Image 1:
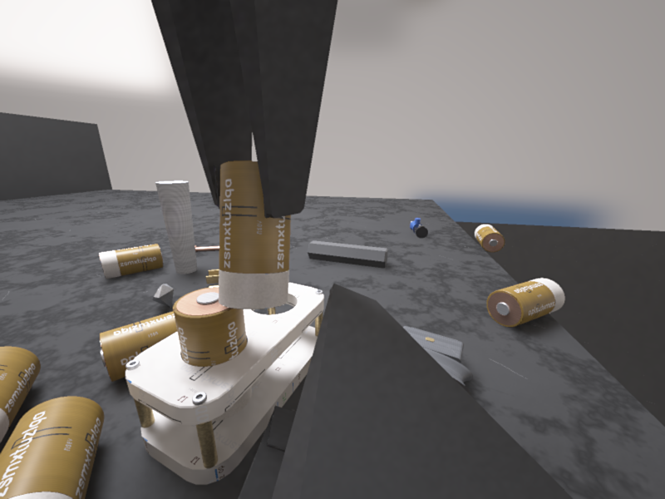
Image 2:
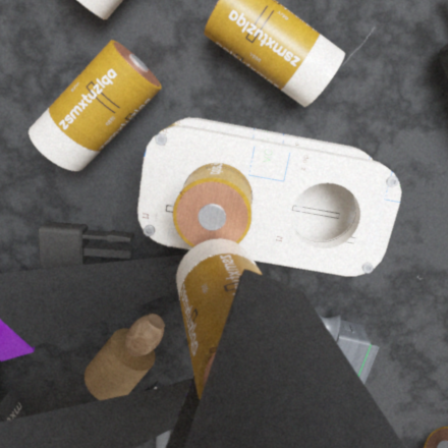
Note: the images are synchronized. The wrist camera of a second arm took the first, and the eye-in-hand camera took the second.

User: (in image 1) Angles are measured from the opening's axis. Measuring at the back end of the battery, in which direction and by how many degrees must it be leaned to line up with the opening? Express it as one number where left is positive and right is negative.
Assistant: +5°
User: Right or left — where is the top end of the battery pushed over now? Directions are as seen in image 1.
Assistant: It is pushed over to the right.
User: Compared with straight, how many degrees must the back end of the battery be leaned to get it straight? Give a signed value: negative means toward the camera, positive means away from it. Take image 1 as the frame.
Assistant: -14°
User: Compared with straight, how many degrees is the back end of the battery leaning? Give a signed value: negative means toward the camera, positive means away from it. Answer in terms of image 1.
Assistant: +14°
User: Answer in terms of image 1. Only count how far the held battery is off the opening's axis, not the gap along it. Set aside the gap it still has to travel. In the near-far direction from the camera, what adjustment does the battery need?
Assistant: Move it farther from the camera.
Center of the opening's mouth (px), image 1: [273, 302]
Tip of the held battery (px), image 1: [254, 301]
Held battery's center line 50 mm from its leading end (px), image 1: [257, 169]
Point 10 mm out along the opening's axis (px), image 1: [272, 285]
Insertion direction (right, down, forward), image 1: [0.00, 0.95, 0.32]
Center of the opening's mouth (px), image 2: [325, 216]
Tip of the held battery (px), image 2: [215, 275]
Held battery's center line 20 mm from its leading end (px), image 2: [228, 305]
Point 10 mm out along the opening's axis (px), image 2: [330, 225]
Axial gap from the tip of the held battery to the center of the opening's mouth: 23 mm
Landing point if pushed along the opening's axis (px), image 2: [220, 246]
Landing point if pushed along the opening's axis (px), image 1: [258, 351]
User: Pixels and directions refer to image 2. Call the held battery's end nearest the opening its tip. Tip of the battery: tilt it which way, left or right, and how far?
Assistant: 15° to the right
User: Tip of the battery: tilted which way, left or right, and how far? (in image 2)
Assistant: 15° to the left
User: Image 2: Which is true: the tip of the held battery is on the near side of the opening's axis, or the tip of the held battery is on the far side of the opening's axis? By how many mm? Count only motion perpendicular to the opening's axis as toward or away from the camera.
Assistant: Far side, 6 mm
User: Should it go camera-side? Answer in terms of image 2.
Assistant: Yes.
